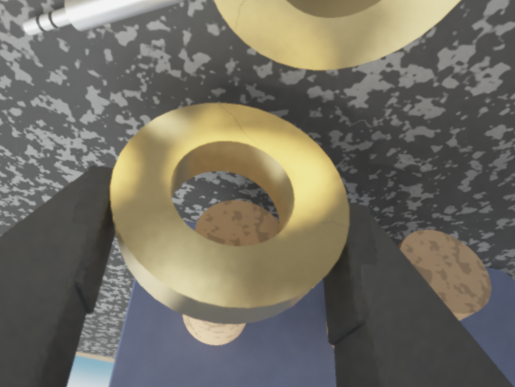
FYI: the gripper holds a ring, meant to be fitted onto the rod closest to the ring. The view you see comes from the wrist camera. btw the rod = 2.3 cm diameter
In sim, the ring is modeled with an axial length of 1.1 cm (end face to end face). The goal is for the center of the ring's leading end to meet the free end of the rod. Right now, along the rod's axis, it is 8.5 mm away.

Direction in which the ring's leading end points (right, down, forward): [-0.13, 0.52, 0.84]
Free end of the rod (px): x=240, y=237
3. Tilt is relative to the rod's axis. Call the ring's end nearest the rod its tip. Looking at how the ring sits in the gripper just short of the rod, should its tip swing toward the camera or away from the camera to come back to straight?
Its tip should swing 3° toward the camera.
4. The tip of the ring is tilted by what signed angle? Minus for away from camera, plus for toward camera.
-3°
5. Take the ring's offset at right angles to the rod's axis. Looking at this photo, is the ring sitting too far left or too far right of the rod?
It's sitting too far left.
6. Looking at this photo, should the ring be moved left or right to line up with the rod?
It should be moved right.
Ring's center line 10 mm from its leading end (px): x=232, y=192
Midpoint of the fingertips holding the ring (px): x=226, y=204
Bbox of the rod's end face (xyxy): [193, 200, 285, 281]
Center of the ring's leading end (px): x=224, y=216
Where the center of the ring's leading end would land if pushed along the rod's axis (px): x=219, y=235
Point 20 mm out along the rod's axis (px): x=257, y=188
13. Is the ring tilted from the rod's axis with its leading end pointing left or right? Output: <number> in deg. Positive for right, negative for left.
-2
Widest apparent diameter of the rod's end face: 93 px
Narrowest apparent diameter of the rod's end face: 79 px
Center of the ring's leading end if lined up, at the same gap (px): x=246, y=219
